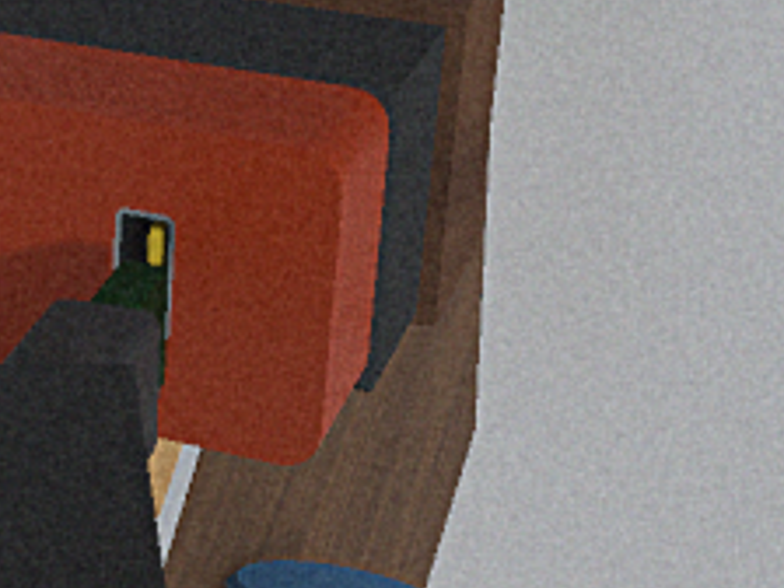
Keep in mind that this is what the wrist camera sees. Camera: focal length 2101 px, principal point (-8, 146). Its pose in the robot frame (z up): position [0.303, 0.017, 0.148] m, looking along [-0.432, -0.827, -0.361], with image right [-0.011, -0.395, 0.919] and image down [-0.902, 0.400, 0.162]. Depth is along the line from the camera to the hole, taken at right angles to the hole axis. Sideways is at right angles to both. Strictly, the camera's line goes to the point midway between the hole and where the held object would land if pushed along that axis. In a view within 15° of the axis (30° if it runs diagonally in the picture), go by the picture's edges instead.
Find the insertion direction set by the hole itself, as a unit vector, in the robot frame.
[-0.08, -1.00, 0.00]
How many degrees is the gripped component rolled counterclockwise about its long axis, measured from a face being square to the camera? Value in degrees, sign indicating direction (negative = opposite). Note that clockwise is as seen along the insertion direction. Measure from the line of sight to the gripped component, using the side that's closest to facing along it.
+31
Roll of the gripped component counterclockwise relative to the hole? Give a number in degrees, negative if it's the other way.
+2
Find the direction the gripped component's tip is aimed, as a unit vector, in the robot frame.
[-0.10, -0.99, -0.05]
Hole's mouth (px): (142, 276)
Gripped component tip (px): (143, 321)
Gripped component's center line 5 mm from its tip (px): (128, 343)
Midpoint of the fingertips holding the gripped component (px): (35, 493)
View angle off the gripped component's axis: 29°
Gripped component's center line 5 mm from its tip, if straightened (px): (125, 343)
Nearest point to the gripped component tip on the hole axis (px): (109, 314)
